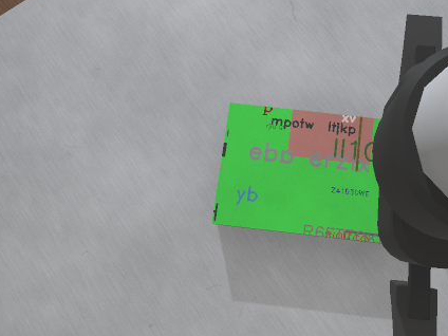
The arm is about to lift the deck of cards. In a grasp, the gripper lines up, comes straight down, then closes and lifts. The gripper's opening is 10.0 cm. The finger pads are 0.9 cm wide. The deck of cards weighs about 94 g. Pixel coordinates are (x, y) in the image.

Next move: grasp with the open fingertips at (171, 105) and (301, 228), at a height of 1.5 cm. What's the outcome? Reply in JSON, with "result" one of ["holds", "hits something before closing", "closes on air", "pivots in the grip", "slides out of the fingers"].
{"result": "hits something before closing"}
